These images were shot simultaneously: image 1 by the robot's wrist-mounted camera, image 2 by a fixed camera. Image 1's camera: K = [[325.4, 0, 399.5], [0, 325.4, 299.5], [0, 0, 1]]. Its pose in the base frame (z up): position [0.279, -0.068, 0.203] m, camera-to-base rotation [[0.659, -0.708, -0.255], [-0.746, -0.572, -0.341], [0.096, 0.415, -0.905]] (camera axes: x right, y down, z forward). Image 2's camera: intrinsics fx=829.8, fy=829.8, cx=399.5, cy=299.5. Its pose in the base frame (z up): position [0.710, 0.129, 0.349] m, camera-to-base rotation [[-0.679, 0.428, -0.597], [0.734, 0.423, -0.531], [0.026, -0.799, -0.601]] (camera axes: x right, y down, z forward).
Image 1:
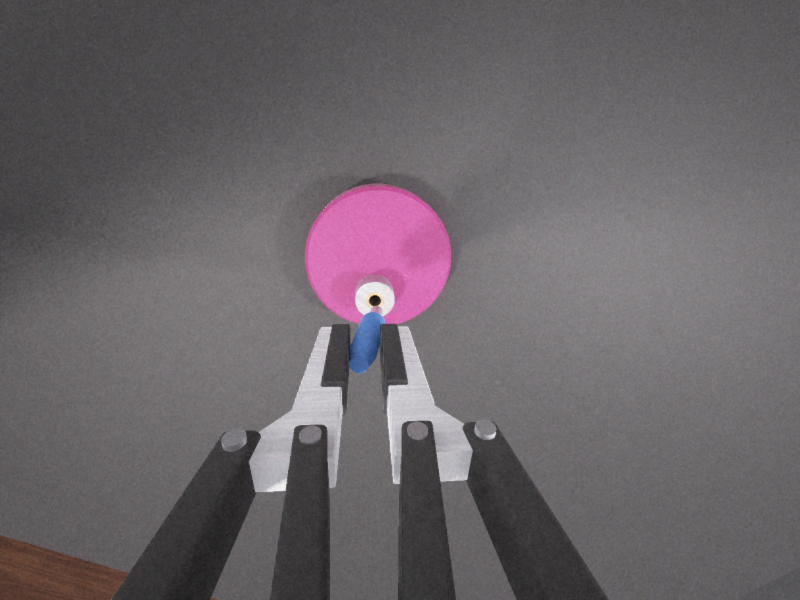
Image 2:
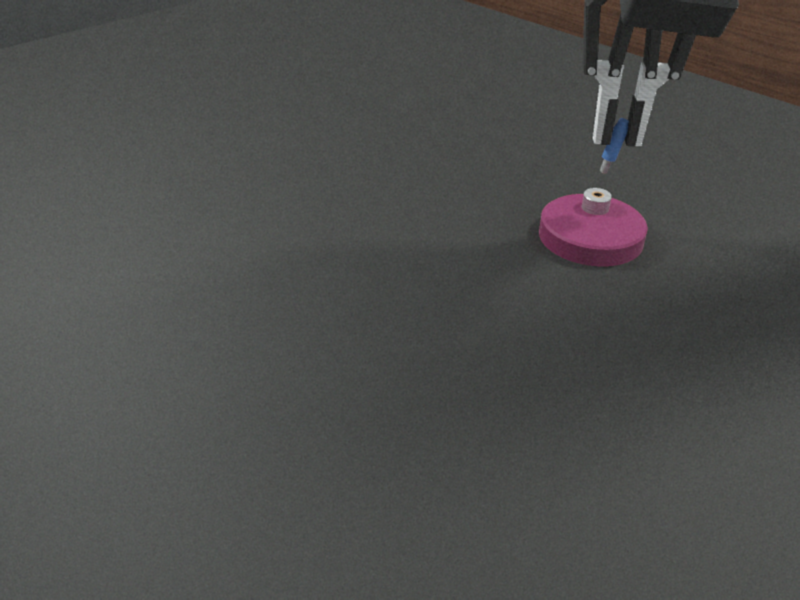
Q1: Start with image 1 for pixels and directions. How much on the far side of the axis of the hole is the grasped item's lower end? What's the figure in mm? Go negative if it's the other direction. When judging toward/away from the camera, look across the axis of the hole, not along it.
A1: -4.7
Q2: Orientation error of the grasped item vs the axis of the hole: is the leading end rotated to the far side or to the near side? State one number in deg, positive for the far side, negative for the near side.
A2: +1
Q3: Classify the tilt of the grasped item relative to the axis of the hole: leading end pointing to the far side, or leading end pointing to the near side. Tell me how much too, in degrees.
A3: far side, 1 deg
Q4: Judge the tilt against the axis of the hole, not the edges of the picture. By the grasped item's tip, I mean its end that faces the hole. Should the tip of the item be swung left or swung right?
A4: It should be swung left.
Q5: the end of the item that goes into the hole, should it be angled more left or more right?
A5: left
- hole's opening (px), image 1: (374, 300)
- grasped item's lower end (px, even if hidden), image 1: (377, 310)
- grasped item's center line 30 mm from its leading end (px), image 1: (364, 348)
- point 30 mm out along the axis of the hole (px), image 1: (376, 331)
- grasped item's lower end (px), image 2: (603, 172)
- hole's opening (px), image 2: (597, 194)
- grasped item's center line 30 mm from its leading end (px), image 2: (618, 133)
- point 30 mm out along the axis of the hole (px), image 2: (605, 156)
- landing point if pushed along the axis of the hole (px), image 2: (598, 197)
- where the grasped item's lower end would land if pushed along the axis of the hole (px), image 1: (375, 291)
